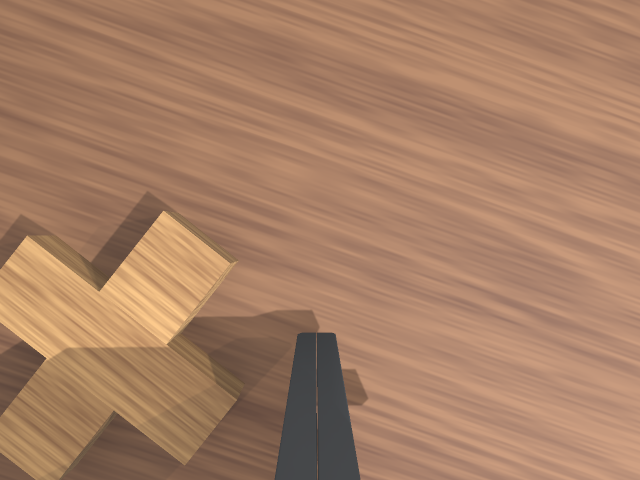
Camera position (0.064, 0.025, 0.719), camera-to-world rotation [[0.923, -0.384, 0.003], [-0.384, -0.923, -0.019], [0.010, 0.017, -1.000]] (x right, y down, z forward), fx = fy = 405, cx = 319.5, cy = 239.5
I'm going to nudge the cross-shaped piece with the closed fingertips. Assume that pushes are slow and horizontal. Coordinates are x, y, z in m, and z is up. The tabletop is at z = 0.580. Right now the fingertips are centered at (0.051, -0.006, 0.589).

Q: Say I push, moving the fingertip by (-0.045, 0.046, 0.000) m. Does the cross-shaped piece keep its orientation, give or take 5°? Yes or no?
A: No
